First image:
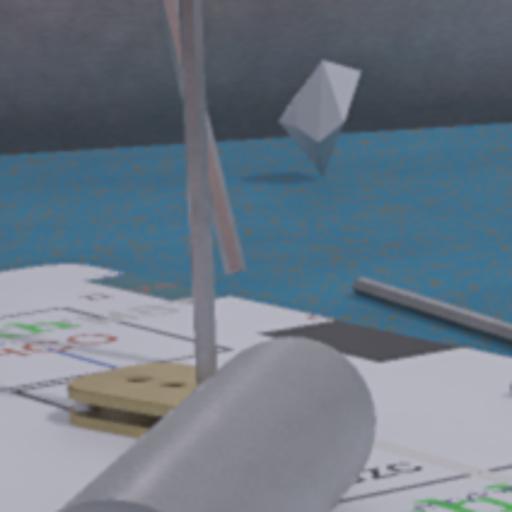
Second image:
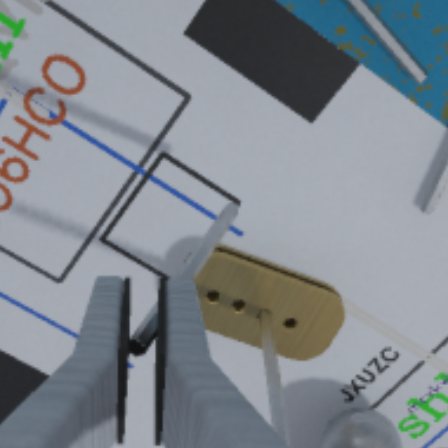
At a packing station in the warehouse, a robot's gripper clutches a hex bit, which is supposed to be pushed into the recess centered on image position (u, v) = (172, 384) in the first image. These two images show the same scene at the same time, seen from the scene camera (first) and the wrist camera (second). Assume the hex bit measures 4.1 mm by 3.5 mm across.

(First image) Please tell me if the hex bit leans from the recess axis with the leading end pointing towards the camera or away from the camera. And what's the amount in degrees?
12° towards

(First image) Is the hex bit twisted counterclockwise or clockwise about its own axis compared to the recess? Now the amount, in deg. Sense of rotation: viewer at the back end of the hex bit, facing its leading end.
Unclear from this view: somewhere between 1° clockwise and 49° counterclockwise. I'd look again from closer, or from another side.

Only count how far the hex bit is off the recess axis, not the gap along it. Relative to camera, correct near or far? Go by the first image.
Near

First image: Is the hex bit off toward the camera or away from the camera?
away from the camera

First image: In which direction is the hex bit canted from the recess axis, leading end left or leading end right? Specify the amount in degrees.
11° right

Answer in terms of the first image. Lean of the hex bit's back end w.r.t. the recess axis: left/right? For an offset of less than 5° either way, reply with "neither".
left
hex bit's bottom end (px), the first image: (235, 272)
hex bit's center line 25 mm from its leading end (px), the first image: (204, 146)
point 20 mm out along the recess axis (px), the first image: (167, 275)
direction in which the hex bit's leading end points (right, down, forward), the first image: [0.24, 0.97, 0.04]
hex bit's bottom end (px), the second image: (232, 208)
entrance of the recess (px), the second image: (239, 306)
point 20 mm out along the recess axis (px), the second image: (242, 342)
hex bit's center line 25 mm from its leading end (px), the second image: (210, 240)
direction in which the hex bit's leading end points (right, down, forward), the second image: [0.31, -0.45, 0.84]
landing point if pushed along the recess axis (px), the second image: (230, 188)
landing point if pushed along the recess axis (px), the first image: (238, 340)
